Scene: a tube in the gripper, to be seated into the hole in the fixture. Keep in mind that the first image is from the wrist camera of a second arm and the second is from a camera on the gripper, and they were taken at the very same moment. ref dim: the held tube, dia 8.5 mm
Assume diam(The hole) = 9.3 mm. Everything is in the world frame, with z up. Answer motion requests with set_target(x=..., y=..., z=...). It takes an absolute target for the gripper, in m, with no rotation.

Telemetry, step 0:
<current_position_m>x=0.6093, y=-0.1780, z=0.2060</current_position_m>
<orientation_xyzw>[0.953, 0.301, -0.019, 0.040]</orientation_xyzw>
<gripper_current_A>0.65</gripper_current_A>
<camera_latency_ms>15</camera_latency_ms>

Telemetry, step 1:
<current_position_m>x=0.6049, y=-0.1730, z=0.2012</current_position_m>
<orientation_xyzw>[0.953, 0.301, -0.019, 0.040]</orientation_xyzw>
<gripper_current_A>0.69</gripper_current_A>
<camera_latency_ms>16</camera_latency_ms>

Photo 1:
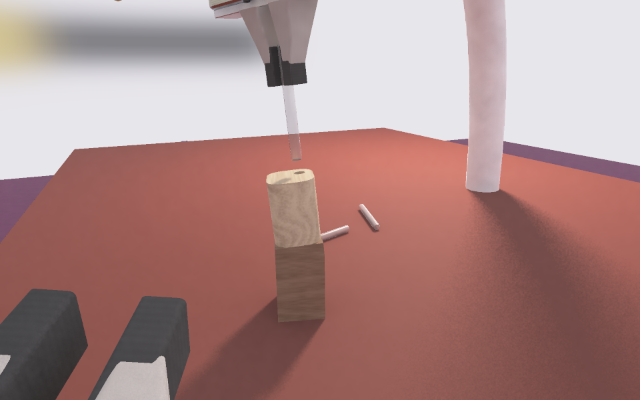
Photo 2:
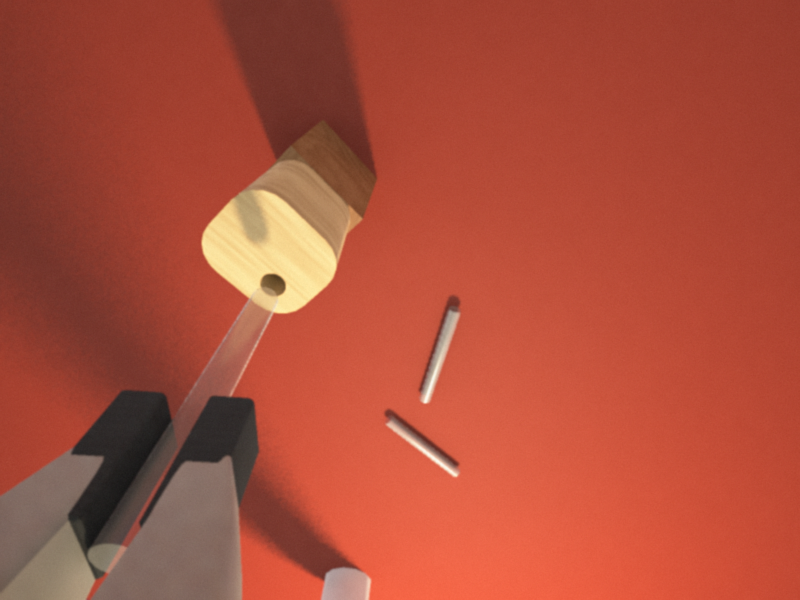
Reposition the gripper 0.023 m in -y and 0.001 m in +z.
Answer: set_target(x=0.6049, y=-0.1960, z=0.2022)
